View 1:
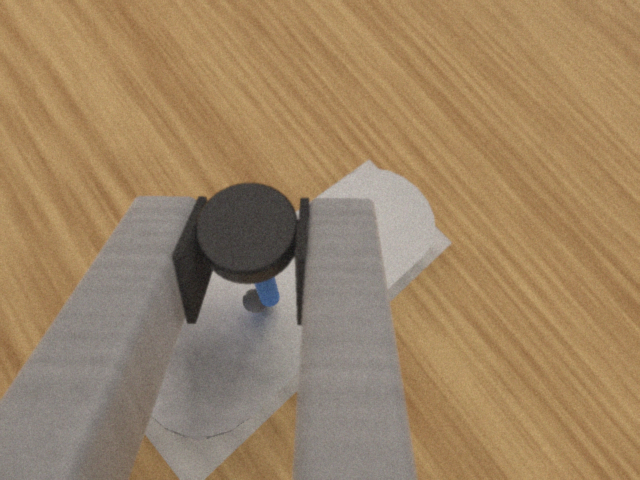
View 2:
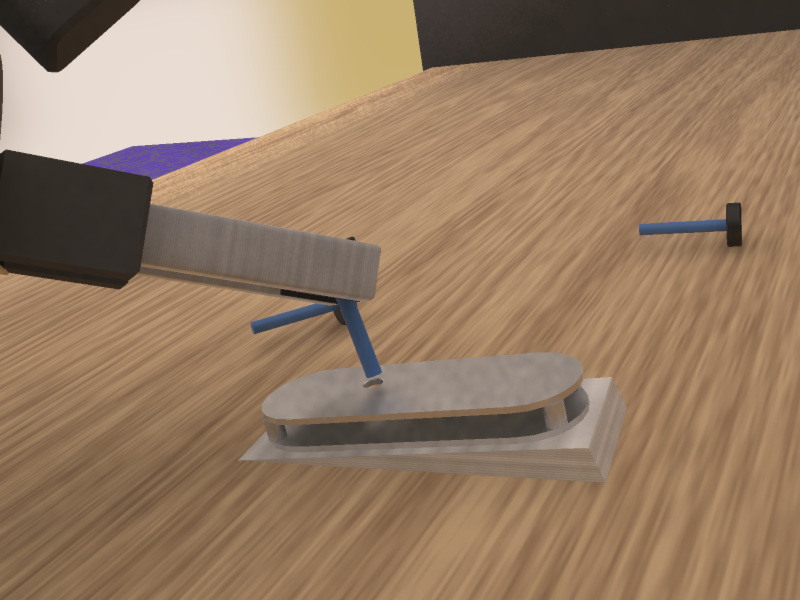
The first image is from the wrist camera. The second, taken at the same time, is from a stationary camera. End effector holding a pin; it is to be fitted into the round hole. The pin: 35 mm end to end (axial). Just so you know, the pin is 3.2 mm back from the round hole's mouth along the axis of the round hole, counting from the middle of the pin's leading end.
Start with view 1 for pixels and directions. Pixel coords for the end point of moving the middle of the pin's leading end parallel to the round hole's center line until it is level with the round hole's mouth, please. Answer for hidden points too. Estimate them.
(267, 301)

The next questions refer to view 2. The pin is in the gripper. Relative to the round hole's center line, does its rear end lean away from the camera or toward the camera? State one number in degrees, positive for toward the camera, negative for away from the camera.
-13

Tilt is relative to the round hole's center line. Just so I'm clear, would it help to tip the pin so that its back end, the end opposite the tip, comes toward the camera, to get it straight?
Yes

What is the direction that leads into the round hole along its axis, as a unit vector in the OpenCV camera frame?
[0.24, 0.92, 0.31]

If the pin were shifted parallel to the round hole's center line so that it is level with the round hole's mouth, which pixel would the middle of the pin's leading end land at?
(377, 385)

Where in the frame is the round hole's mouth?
(373, 383)

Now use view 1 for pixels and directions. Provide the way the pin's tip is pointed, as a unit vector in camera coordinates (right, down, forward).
[0.00, 0.42, 0.91]

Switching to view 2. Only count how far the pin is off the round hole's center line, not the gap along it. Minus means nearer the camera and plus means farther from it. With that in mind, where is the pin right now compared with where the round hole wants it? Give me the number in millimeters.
-2.7 mm

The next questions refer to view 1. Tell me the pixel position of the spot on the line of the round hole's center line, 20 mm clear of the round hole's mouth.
(267, 267)

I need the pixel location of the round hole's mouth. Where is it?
(255, 300)

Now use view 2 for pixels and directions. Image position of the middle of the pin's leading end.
(374, 374)

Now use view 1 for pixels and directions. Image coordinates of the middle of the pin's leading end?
(269, 297)

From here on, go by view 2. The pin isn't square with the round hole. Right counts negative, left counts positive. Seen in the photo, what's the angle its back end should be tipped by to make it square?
-5°

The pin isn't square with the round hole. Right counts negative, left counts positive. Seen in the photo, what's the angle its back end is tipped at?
5°

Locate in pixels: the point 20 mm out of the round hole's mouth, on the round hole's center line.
(353, 312)

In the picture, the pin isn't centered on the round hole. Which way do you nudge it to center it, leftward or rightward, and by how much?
Leftward, 0.9 mm
